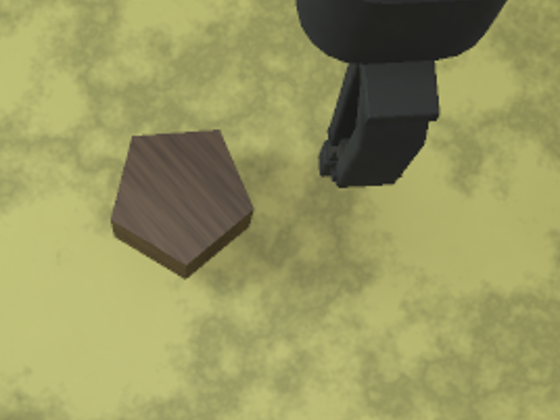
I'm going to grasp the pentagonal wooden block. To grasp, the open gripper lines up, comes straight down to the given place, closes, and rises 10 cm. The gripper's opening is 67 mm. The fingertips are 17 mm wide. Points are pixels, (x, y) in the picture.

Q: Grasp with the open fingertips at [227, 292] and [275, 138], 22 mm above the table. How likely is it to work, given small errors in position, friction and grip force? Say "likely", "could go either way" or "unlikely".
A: unlikely
